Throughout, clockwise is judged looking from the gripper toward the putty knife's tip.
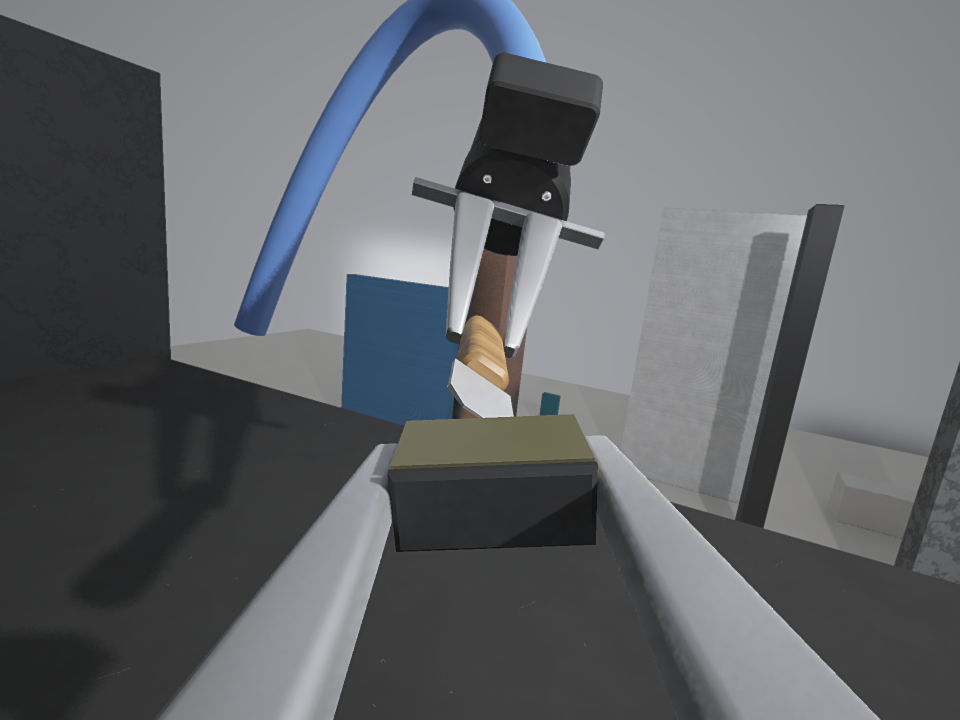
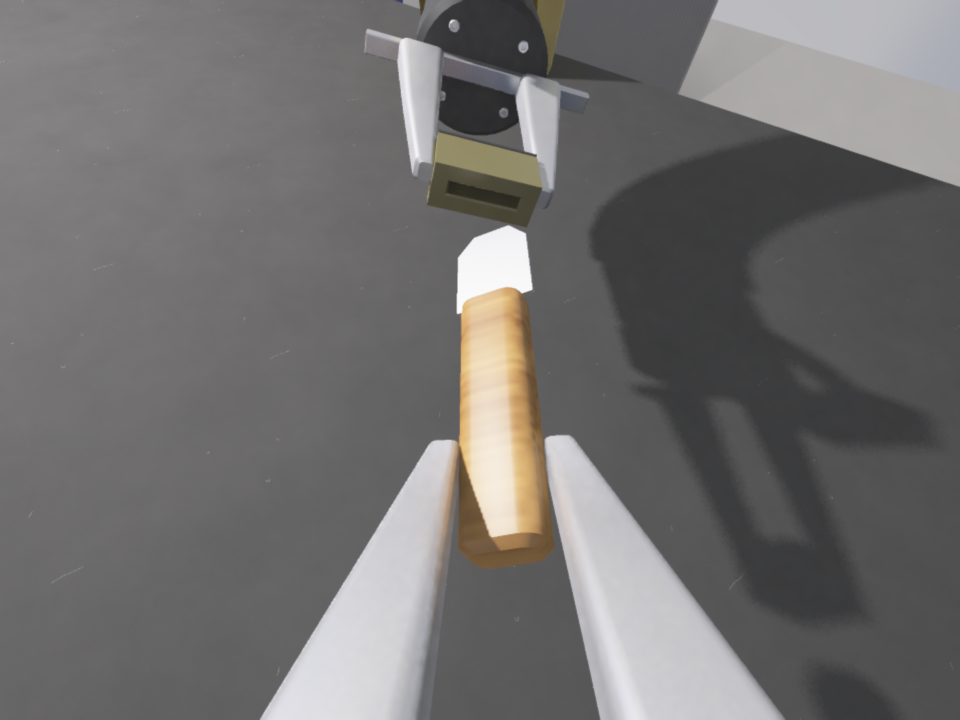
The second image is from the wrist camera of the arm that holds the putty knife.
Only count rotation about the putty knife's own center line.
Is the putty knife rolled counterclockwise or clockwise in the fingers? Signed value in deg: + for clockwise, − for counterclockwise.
-20
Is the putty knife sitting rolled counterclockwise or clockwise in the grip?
counterclockwise
